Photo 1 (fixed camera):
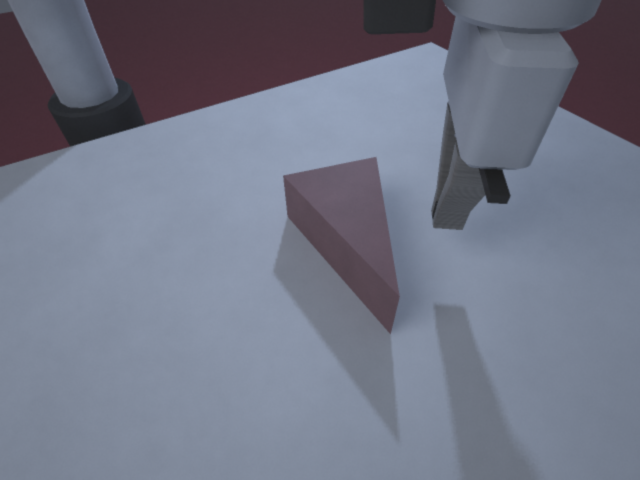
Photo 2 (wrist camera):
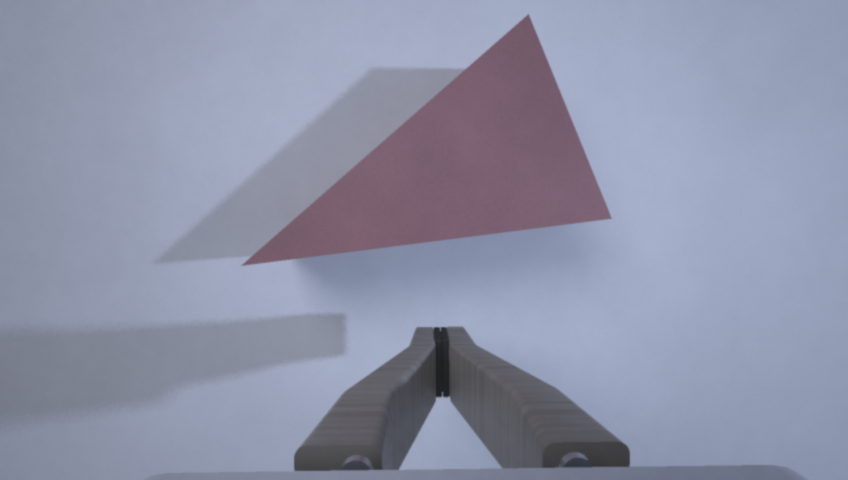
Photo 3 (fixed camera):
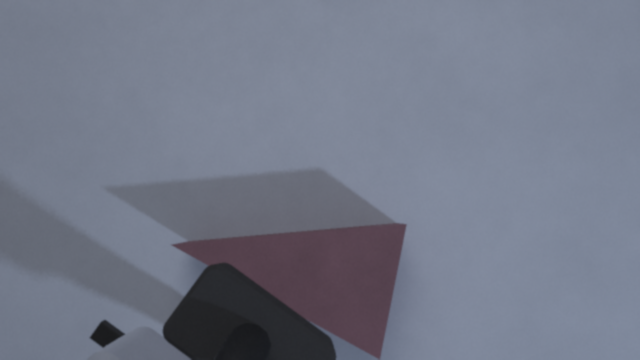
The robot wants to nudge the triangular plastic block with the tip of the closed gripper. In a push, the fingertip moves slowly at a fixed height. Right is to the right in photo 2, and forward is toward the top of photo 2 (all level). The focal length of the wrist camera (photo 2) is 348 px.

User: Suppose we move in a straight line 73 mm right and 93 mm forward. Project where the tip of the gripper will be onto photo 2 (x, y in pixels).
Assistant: (639, 104)

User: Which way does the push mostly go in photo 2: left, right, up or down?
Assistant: up

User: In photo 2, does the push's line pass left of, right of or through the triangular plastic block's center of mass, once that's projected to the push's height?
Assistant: Right of it

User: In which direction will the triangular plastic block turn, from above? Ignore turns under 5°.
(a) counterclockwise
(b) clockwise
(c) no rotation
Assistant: a
